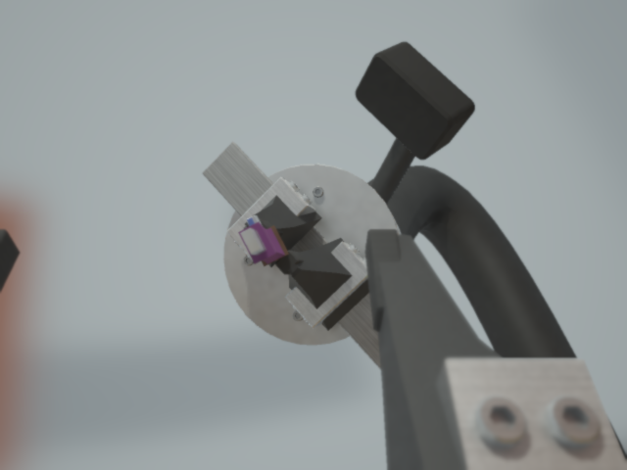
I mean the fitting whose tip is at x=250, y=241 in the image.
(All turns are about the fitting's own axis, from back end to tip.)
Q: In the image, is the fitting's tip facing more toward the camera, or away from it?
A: Toward

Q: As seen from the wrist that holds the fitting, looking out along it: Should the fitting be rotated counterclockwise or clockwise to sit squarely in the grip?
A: Clockwise

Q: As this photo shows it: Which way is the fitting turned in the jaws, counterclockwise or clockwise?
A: Clockwise

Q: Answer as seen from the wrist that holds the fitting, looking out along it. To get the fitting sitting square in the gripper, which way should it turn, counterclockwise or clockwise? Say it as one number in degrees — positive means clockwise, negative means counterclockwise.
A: 16
